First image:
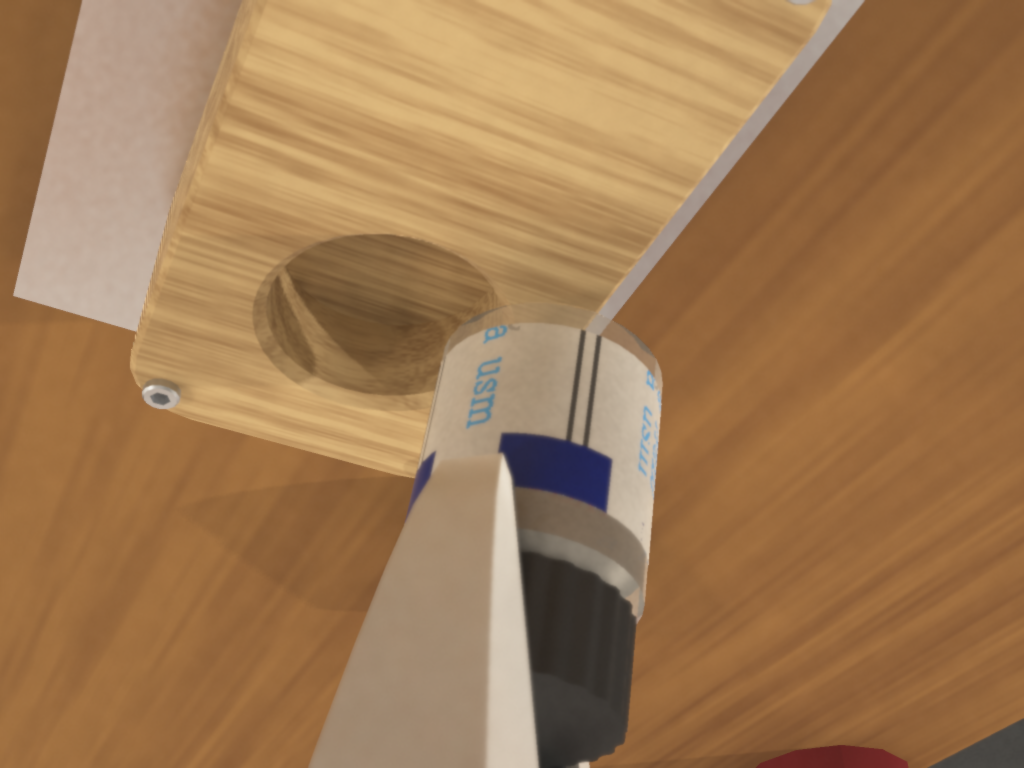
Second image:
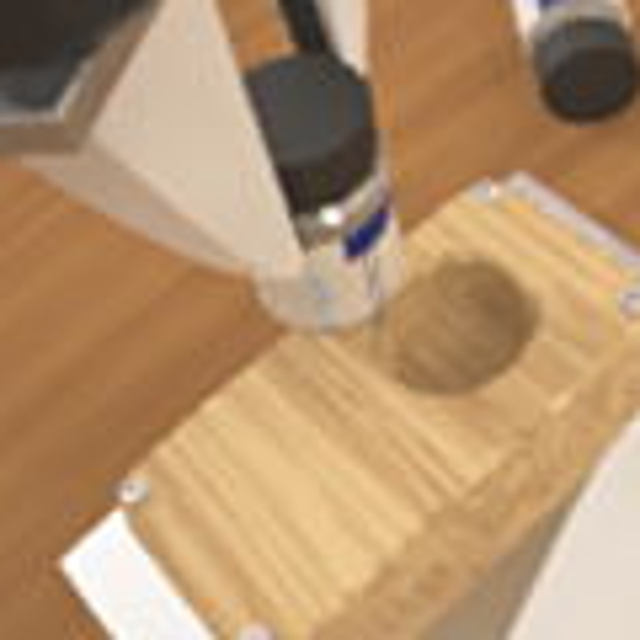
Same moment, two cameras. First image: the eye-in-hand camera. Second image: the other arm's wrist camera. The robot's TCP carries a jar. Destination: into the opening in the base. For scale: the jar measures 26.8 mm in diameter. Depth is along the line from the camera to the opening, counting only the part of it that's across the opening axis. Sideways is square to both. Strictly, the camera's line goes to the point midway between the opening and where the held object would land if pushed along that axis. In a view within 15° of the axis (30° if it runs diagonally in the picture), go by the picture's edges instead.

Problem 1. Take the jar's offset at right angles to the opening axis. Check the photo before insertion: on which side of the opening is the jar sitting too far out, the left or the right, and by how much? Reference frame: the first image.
The right, 21 mm
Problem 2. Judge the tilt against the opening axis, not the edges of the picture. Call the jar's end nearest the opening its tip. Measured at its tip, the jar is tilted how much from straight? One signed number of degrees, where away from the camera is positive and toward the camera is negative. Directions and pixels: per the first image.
-3°
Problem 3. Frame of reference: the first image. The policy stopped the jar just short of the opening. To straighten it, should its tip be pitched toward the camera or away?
Its tip should be pitched away from the camera.
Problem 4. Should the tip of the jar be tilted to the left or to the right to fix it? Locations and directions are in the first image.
The tip should be tilted to the left.
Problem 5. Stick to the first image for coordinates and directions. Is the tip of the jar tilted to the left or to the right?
The tip is tilted to the right.
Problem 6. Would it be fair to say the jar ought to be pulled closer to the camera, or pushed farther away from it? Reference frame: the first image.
pushed
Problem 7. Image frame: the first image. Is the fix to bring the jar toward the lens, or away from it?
Away from the lens, 4 mm.
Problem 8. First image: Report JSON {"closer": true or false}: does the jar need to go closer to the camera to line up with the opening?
{"closer": false}
